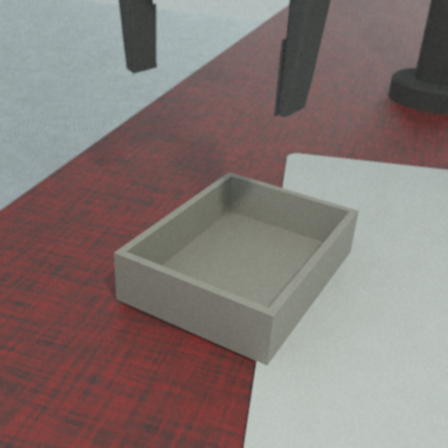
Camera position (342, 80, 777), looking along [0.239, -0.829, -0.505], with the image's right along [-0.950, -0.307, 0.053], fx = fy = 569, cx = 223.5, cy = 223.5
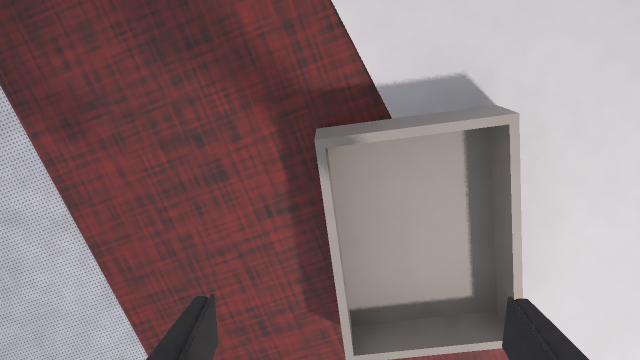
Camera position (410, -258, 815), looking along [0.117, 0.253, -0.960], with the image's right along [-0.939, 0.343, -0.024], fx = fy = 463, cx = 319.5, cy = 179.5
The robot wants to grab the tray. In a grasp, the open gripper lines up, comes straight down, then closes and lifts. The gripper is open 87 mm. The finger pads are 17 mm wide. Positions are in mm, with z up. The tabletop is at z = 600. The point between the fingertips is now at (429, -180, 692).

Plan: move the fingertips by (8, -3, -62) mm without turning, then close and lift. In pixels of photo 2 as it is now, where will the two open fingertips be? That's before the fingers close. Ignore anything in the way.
(230, 236) and (431, 237)

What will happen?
The fingers miss it, and close on air.
